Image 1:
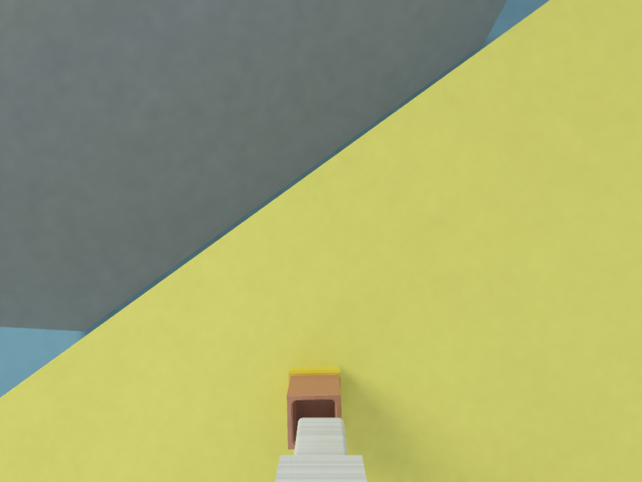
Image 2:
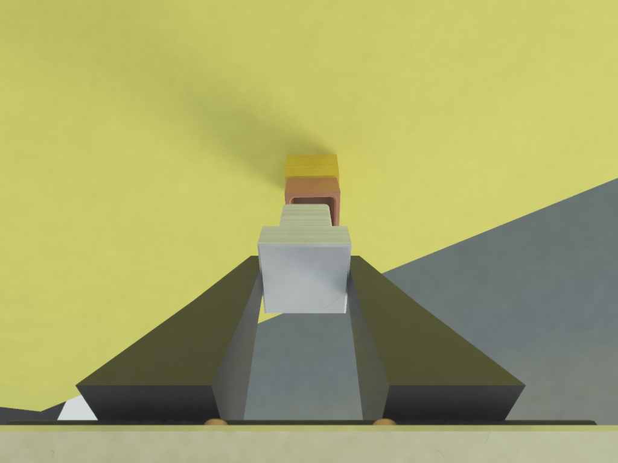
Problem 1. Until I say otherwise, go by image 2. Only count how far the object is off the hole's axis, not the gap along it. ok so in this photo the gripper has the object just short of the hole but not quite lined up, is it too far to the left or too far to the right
too far to the left
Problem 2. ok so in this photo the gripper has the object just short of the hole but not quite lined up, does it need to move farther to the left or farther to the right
farther to the right
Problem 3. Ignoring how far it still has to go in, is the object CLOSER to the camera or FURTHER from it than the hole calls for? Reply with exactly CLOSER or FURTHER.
CLOSER
